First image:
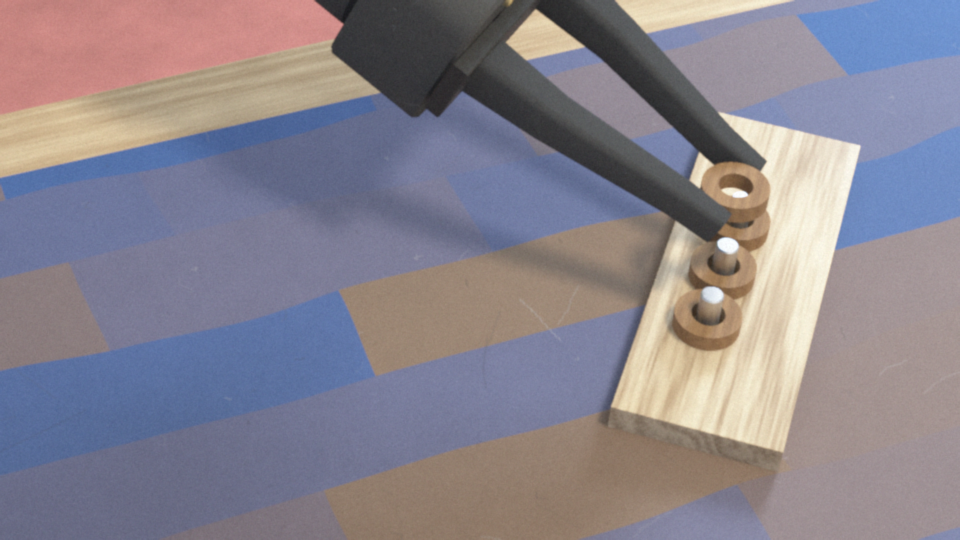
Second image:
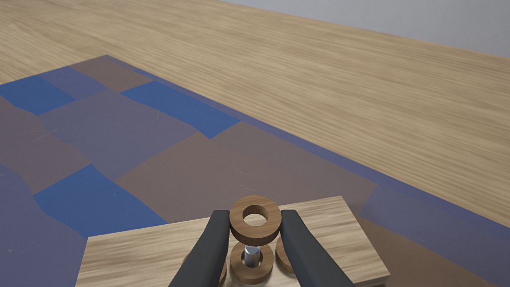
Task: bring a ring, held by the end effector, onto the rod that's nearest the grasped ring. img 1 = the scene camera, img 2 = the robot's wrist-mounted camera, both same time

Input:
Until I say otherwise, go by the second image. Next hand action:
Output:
It's lined up and straight, so slide it straight on.

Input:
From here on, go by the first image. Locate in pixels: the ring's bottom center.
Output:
[733, 199]

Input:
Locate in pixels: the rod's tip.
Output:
[727, 244]

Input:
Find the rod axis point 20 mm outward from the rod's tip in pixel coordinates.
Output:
[737, 200]

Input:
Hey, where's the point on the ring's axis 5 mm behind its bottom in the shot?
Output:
[735, 188]

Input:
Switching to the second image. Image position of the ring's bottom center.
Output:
[255, 224]

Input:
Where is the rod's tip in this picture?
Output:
[252, 247]

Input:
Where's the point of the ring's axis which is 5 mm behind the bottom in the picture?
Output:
[255, 217]

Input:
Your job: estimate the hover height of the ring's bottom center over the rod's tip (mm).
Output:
20 mm

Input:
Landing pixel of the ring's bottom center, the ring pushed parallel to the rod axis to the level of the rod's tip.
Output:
[253, 249]

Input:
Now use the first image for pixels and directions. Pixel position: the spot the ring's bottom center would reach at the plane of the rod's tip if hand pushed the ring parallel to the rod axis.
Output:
[723, 244]

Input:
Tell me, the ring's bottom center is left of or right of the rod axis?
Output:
left

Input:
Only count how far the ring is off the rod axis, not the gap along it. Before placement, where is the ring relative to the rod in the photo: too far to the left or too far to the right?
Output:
It's too far to the left.
